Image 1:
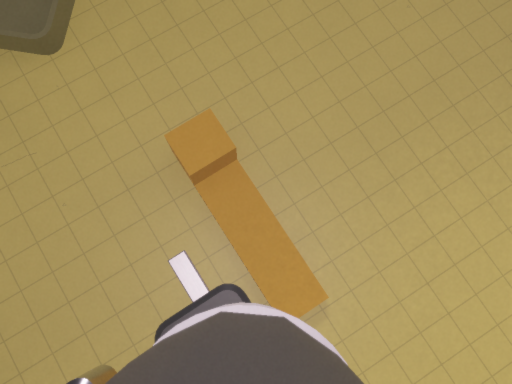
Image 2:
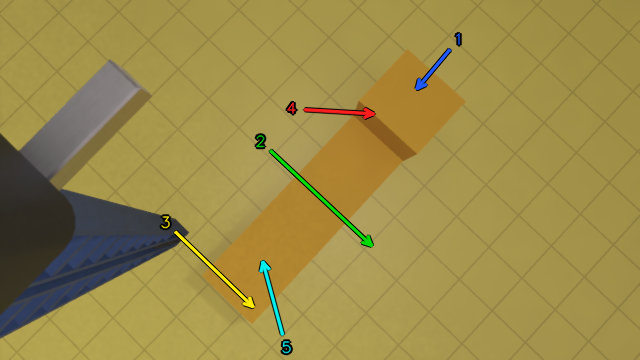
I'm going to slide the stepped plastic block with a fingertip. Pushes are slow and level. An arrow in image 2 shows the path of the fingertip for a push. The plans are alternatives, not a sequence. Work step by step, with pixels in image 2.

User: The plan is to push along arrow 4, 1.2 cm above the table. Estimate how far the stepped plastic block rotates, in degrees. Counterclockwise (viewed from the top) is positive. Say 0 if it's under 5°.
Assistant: Center of mass: (351, 165)
Path: (305, 109) to (372, 113)
Looking along the push, its line passes 2.9 cm left of the center of mass.
Pushing on the left turns it clockwise.
Answer: -11

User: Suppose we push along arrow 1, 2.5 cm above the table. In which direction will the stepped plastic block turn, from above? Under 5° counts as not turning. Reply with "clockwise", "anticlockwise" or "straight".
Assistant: Center of mass: (351, 165)
Path: (449, 50) to (417, 88)
The line of the push goes through the center of mass.
That leaves almost no lever to turn it.
Answer: straight
